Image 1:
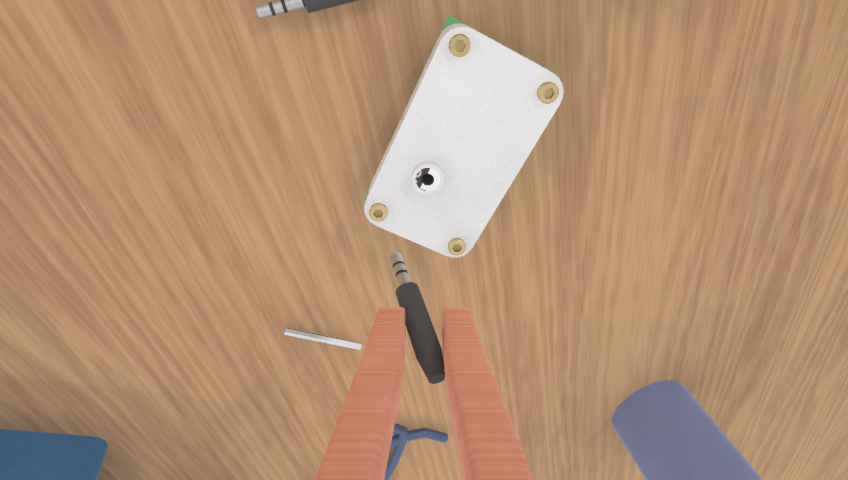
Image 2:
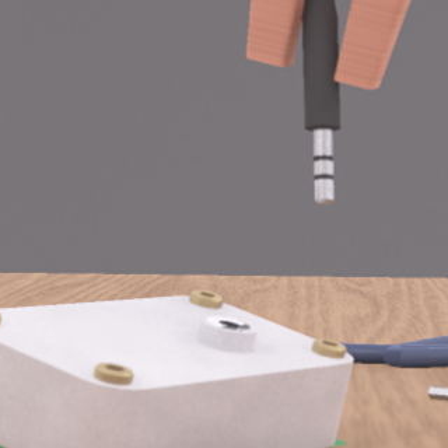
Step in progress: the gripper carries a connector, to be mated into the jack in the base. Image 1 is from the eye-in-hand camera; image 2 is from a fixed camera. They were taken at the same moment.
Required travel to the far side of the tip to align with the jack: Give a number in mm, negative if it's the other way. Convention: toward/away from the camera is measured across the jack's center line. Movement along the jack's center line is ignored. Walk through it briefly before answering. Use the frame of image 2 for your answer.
Image 2: tip at (324, 203), jack at (229, 323)
Image 1: tip at (394, 255), jack at (427, 179)
Let g be the gap along the axis, d the offset away from image 2's camera, and s the offset to the right in image 2
s ≈ 12.4 mm
In image 2 it looks 25.6 mm out along the axis: 0.97 g + 0.24 d = 25.6
In image 1 it looks 22.0 mm out along the axis: 0.35 g + 0.93 d + 0.14 s = 22.0
Solving: g = 23.2 mm, d = 13.1 mm
So: -13.1
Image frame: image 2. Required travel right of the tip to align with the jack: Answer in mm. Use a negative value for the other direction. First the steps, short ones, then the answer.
Tip at (324, 203), jack at (229, 323)
Gap along the axis ≈ 23.1 mm
Pushed straight in, it lands at (298, 322)
Its miss has a component of 67.5 px right
Scale that way ≈ 5.45 px/mm
Offset = 67.5 / 5.45 = 12.4 mm
So: -12.4
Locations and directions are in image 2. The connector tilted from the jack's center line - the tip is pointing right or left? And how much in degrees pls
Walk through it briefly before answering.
Tip at (324, 203)
30 mm back along its center line: (320, 43)
If it were straight, that would be at (359, 43)
The difference has a component of 37.7 px left
At about 5.48 px/mm, that's 37.7 / 5.48 = 6.9 mm
Its rear end leans asin(6.9 / 30) = 13° that way, so its tip points right
So: 13° right
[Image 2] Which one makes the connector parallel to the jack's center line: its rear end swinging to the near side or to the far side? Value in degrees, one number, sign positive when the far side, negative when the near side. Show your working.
If it were straight, the connector would be seen about 80° from end-on
It's seen about 99° from end-on
Its rear end leans 99 - 80 = 19° to the far side, so its tip points to the near side
So: -19
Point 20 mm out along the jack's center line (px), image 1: (428, 203)
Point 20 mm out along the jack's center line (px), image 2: (251, 217)
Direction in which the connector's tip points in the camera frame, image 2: [0.03, 1.00, -0.04]
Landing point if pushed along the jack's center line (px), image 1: (398, 221)
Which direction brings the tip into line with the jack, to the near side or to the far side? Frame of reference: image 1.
Near side
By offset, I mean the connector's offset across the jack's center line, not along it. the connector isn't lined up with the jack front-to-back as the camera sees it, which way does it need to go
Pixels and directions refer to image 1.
forward, toward the camera
